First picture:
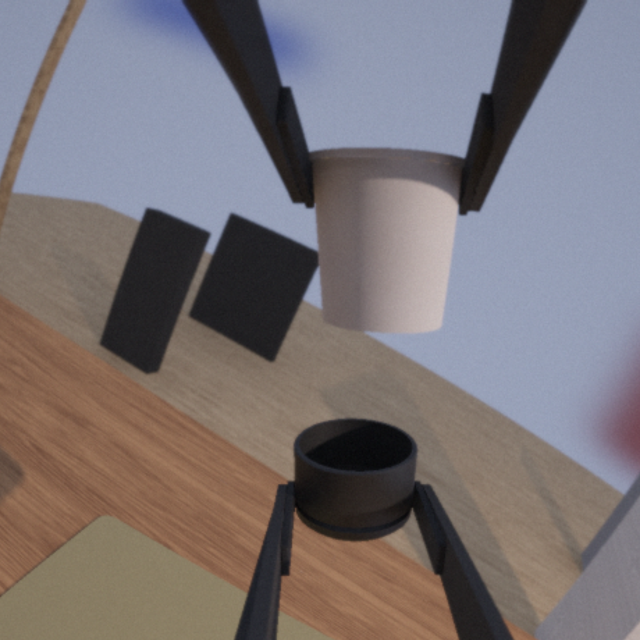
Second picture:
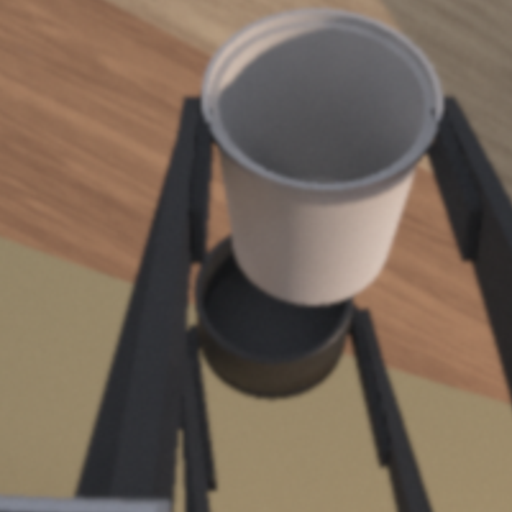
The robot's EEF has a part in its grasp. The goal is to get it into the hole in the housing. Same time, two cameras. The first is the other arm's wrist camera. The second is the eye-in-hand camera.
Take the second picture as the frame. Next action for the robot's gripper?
Swing the part's rear end 3° toward the viewer, pivoting on its leading end. Shift the part 7 mm to the left and 9 mm away from the viewer. Then push it straight in.
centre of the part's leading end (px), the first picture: [382, 320]
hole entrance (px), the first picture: [355, 443]
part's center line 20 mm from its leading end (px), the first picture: [385, 241]
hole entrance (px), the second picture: [274, 290]
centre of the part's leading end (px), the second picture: [310, 237]
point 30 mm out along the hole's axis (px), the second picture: [276, 221]
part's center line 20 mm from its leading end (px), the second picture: [316, 173]
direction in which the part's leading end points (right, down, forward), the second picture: [0.00, 0.65, 0.76]
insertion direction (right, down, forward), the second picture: [0.00, 0.61, 0.80]
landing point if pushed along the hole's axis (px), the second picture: [302, 327]
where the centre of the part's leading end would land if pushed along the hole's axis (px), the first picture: [375, 459]
